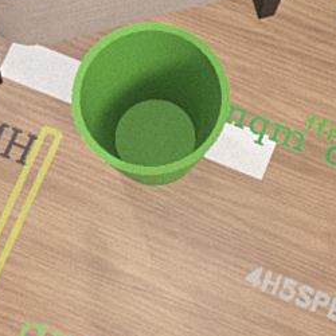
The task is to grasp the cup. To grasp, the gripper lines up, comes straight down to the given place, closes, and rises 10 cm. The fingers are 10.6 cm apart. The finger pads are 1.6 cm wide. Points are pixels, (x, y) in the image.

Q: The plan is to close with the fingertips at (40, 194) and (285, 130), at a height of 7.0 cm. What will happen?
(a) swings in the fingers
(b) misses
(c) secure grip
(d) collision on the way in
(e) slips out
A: e
